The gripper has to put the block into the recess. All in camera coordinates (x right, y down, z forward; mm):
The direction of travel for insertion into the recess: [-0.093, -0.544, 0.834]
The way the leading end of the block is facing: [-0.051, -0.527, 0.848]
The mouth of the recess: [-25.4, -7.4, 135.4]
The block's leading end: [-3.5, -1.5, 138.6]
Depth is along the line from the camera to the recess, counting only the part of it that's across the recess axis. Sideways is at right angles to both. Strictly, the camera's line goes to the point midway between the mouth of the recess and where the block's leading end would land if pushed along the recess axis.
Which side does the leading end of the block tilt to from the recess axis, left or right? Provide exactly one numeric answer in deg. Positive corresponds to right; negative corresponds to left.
2

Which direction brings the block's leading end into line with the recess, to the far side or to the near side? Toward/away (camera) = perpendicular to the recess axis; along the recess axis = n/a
Near side

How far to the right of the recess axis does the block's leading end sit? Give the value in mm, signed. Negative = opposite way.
22

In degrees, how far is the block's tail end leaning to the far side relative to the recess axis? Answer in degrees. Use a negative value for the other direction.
-1
